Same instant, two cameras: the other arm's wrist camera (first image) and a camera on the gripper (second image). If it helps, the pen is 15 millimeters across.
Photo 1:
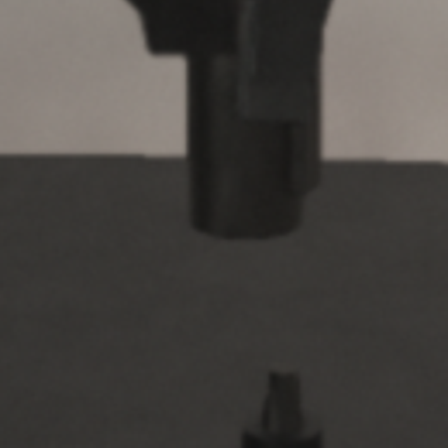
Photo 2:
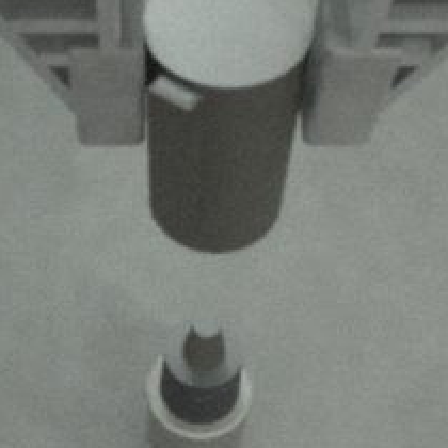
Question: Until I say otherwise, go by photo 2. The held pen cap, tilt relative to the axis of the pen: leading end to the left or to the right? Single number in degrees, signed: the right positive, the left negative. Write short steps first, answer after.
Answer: Leading end at (215, 199)
30 mm back along its center line: (226, 38)
If it were straight, that would be at (232, 41)
The difference has a component of 5.5 px to the left
At about 9.1 px/mm, that's 5.5 / 9.1 = 0.6 mm
Its top leans asin(0.6 / 30) = 1° that way, so its leading end points to the right
=> 1
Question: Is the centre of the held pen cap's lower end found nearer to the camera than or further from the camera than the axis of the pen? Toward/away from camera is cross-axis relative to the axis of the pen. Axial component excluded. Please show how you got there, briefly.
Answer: Photo 2: leading end at (215, 199), pen at (207, 324)
Photo 1: leading end at (246, 220), pen at (283, 368)
Let g be the gap along the axis, d the offset away from photo 2's camera, and s the offset to the right in photo 2
s ≈ -0.9 mm
In photo 2 it looks 17.5 mm out along the axis: 0.46 g + 0.89 d + 0.01 s = 17.5
In photo 1 it looks 23.1 mm out along the axis: 0.91 g - 0.01 d + 0.42 s = 23.1
Solving: g = 25.9 mm, d = 6.3 mm
=> further
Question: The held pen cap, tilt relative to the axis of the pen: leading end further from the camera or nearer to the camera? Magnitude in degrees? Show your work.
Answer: If it were straight, the held pen cap would be seen about 35° from end-on
It's seen about 36° from end-on
Its top leans 36 - 35 = 1° further from the camera, so its leading end points nearer to the camera
=> nearer, 1 degree
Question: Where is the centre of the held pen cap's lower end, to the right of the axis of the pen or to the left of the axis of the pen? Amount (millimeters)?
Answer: left, 0.9 mm
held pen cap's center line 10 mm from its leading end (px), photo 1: (246, 159)
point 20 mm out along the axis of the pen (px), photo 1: (285, 254)
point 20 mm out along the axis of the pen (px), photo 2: (214, 260)
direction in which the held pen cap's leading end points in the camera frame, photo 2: [0.02, 0.47, 0.88]
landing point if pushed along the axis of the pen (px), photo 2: (205, 290)
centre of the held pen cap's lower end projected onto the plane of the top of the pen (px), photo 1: (245, 370)
